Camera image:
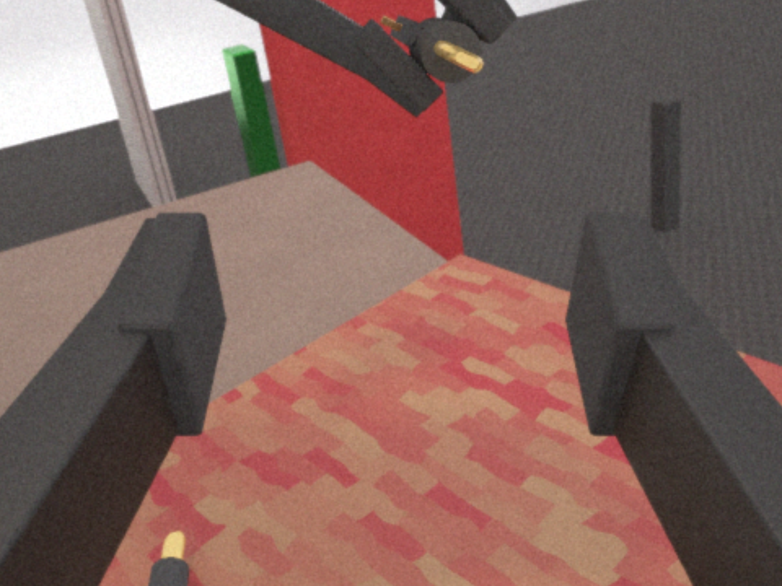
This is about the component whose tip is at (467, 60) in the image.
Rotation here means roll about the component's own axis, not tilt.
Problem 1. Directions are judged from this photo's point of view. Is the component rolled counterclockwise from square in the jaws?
yes

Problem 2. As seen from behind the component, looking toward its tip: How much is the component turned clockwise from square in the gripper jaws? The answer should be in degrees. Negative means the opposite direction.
20.0

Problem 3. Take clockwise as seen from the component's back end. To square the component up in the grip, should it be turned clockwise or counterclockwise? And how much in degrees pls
20.0 degrees counterclockwise

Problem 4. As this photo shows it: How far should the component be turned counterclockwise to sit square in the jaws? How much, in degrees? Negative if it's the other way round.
-20.0
